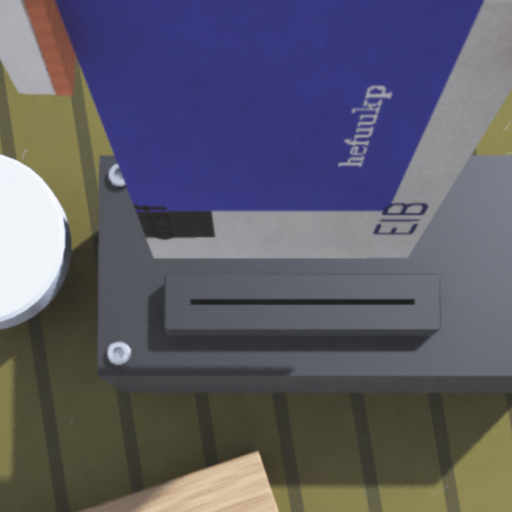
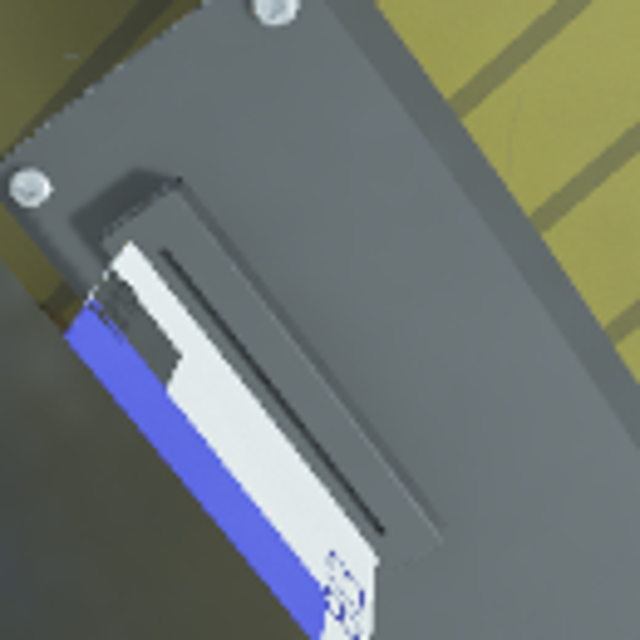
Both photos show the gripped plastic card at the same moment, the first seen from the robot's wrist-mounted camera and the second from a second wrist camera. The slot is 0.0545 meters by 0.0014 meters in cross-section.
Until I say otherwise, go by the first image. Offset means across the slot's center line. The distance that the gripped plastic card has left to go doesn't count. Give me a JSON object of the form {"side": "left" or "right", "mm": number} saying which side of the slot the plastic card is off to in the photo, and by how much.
{"side": "left", "mm": 6}

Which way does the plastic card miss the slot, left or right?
left

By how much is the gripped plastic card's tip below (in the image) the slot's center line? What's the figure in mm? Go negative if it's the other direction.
-5

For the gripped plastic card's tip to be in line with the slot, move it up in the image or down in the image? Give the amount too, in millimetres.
down, 5 mm

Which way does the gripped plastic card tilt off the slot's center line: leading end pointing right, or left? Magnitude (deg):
0°

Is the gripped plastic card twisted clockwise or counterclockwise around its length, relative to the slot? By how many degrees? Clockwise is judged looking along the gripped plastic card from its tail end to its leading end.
0°

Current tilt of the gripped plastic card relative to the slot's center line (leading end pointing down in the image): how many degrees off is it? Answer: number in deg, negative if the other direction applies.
3

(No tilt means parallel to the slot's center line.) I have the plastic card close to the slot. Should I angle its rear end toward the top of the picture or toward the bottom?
Bottom
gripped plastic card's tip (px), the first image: (280, 256)
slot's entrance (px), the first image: (302, 301)
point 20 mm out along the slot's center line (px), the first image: (310, 279)
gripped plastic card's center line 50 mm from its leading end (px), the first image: (295, 126)
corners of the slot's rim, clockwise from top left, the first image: (194, 299), (410, 299), (410, 304), (194, 304)
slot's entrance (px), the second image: (276, 395)
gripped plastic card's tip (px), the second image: (255, 404)
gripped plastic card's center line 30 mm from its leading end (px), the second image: (227, 506)
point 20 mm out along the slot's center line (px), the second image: (256, 457)
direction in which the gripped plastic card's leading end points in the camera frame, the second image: [0.15, -0.47, 0.87]
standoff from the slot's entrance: 20 mm
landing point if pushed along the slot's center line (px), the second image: (276, 345)
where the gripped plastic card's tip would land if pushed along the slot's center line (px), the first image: (276, 282)

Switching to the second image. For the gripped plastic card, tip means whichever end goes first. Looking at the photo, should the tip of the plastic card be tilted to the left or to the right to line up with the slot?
To the right.

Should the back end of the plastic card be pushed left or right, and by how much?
Left, 2°
